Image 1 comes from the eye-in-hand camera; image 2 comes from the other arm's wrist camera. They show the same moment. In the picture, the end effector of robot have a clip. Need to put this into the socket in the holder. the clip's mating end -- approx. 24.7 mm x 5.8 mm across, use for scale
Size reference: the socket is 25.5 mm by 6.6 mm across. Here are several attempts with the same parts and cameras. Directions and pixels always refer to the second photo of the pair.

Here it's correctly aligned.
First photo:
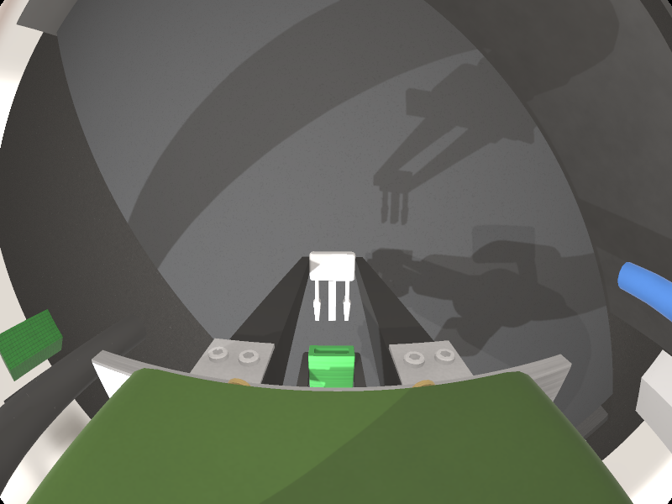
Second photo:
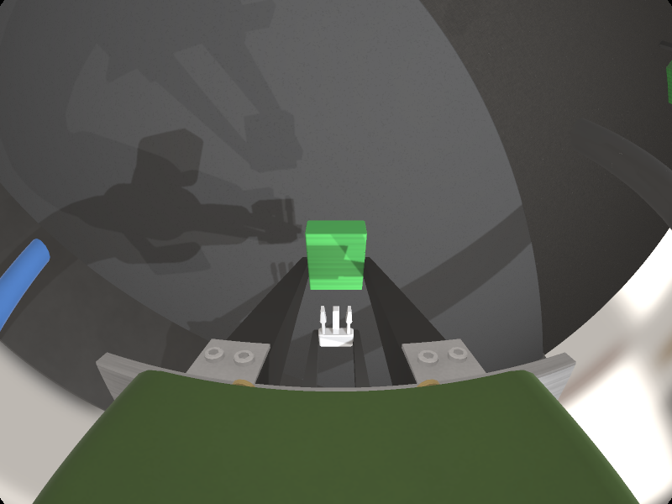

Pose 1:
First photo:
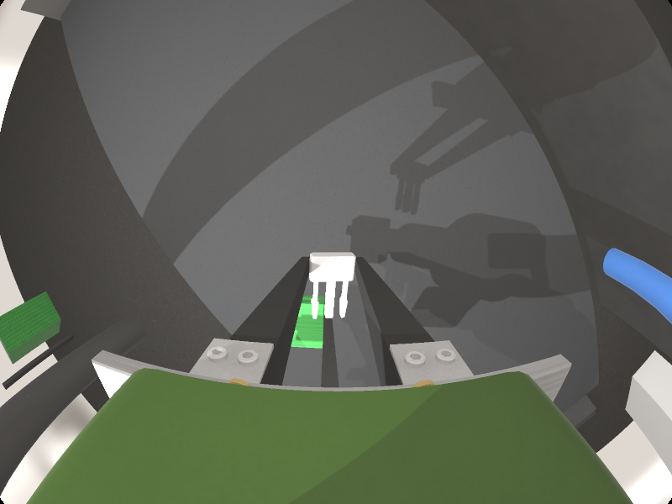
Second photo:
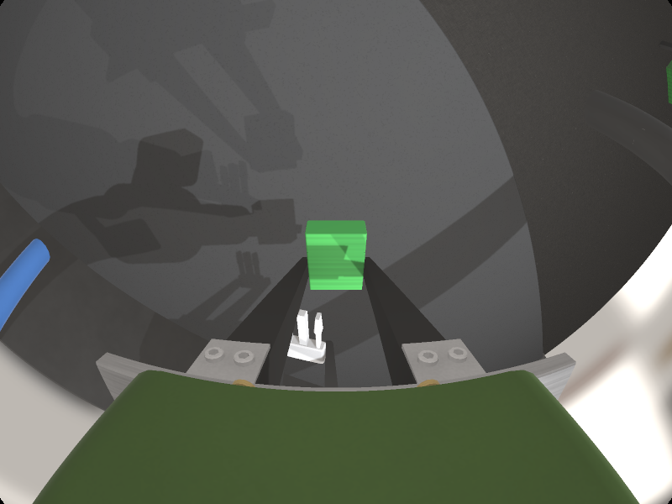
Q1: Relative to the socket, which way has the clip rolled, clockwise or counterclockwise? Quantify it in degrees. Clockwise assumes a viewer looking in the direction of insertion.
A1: 12° counterclockwise
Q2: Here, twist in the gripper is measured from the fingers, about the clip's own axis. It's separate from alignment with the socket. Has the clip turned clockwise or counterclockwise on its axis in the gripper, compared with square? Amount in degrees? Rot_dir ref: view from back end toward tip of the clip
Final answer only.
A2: 12° counterclockwise
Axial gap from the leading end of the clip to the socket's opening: 0.6 mm
